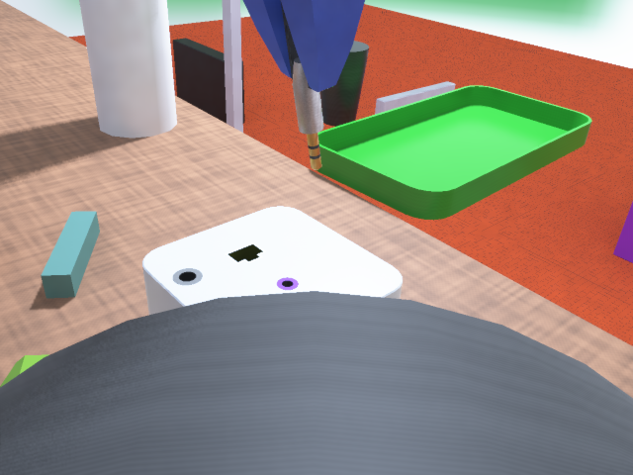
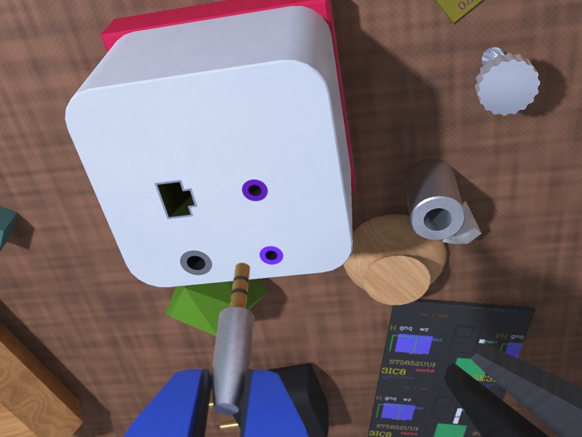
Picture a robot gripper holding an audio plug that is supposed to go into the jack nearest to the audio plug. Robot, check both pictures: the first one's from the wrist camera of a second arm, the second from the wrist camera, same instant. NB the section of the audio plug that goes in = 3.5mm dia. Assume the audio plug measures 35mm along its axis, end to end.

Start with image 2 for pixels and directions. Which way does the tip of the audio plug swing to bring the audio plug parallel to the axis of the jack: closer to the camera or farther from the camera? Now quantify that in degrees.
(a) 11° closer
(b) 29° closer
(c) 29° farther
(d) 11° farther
d

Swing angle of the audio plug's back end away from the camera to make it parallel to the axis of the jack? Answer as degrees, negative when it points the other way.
-11

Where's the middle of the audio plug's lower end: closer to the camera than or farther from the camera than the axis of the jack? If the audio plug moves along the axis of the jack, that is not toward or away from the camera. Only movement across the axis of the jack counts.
closer
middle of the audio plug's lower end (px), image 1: (316, 167)
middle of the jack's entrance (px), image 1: (287, 283)
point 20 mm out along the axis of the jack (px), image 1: (288, 235)
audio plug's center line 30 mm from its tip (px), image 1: (304, 77)
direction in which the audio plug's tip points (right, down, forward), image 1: [0.11, 0.78, 0.62]
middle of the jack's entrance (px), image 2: (254, 190)
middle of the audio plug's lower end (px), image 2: (242, 265)
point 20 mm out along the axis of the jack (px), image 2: (246, 231)
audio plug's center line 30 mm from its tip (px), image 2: (228, 384)
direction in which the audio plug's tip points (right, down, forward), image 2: [0.04, -0.74, 0.68]
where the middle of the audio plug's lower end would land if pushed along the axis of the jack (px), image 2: (261, 166)
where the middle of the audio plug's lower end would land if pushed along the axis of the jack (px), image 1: (310, 280)
